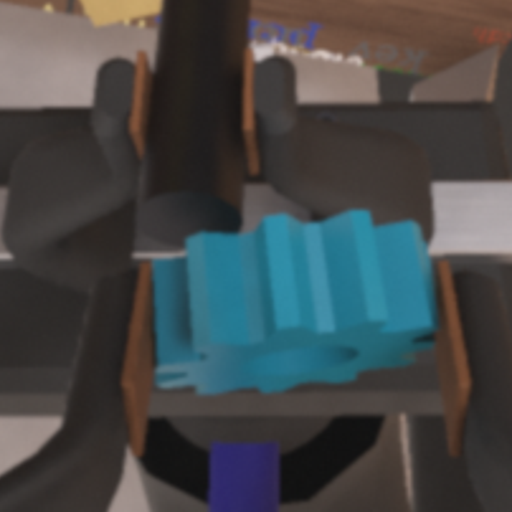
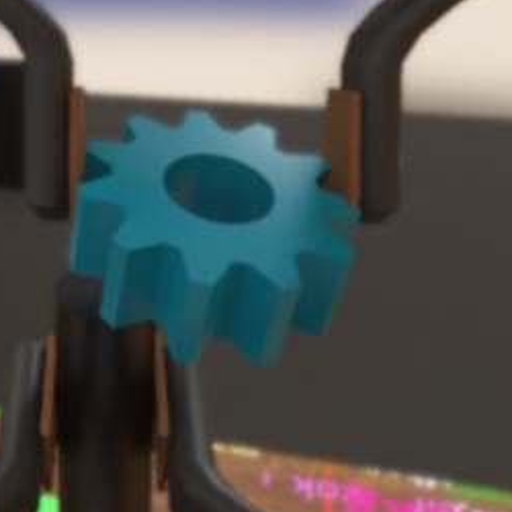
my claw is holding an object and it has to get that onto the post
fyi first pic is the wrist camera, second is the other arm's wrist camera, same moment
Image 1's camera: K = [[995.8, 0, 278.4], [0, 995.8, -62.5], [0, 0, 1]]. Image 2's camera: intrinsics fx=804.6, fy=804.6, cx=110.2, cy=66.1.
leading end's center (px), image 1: [287, 260]
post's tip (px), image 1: [189, 221]
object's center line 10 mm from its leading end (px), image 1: [299, 354]
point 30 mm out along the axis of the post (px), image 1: [166, 511]
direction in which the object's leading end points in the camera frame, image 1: [-0.12, -0.82, 0.56]
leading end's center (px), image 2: [201, 259]
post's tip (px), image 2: [105, 290]
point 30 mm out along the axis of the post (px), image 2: [106, 48]
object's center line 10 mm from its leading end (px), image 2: [217, 191]
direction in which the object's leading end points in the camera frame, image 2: [-0.12, 0.87, 0.48]
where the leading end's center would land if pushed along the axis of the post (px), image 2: [200, 293]
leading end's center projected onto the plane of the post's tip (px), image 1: [287, 223]
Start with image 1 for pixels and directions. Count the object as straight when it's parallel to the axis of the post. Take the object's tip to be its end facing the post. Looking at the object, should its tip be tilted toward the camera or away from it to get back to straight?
away
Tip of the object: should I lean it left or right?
Right.
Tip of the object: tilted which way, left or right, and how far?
8° to the left
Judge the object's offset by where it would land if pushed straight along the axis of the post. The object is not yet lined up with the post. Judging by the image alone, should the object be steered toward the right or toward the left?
Toward the left
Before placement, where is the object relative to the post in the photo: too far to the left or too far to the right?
It's too far to the right.
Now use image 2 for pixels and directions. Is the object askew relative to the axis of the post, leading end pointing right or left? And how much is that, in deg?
left, 8°
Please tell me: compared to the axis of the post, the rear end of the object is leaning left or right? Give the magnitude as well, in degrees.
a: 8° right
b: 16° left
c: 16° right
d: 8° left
a
